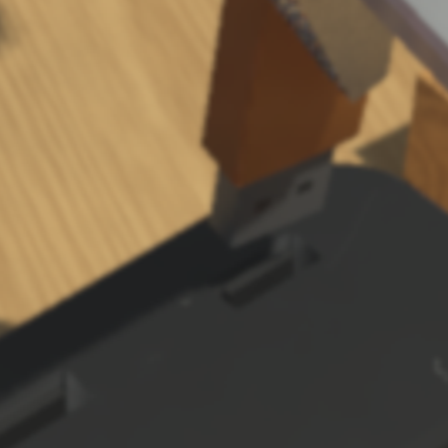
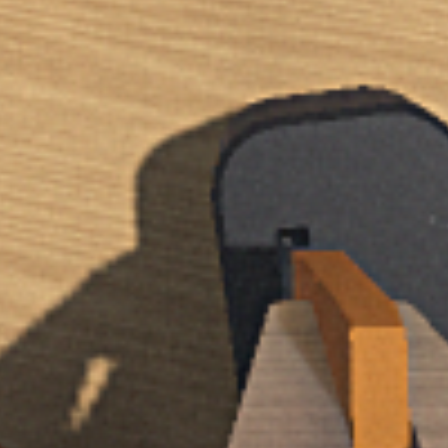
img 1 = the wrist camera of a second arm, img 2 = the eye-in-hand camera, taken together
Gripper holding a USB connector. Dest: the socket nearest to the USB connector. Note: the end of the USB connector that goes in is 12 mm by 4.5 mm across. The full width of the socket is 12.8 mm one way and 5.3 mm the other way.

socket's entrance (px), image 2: [297, 270]
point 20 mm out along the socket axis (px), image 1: [272, 138]
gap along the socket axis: 9.4 mm
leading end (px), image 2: [303, 289]
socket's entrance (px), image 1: [264, 270]
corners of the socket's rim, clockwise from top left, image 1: [204, 283], [291, 231], [323, 257], [236, 310]
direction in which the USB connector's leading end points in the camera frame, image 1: [-0.01, 0.65, 0.76]
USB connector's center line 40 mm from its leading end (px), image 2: [362, 368]
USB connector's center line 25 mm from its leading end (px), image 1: [296, 54]

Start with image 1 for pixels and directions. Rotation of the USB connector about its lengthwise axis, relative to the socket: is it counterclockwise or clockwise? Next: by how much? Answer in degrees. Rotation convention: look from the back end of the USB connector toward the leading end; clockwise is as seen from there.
clockwise, 7.4°
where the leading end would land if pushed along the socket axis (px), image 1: [261, 275]

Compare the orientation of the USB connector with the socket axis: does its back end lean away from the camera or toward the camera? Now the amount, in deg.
toward, 4.8°

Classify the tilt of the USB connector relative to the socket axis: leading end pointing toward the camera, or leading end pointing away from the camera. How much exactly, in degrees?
away, 4.8°
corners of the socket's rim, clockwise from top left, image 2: [274, 229], [308, 225], [321, 310], [287, 314]
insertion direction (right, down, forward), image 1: [0.06, 0.72, 0.69]
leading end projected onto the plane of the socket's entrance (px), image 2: [300, 274]

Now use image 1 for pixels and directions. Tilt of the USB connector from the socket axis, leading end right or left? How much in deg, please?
left, 4.8°

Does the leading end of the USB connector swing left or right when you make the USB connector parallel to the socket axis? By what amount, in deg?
right, 4.8°
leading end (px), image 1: [265, 215]

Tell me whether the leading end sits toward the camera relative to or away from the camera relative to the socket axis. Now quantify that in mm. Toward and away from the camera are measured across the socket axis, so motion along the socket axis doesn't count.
toward, 0.8 mm
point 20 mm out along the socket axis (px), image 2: [304, 302]
